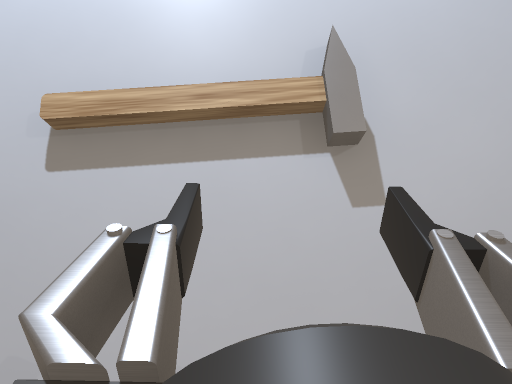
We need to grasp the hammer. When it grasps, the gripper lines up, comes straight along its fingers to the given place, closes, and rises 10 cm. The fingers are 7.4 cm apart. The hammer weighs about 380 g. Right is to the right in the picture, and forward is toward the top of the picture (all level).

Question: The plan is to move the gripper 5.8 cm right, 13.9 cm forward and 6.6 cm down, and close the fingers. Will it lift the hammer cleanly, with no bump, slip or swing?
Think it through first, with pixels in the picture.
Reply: Open fingertips: (307, 35) and (415, 36)
Their height above the table: 5.4 cm
Way in: clear.
Between the pads: nothing. They close 3.1 cm to the side of it.
Answer: No.
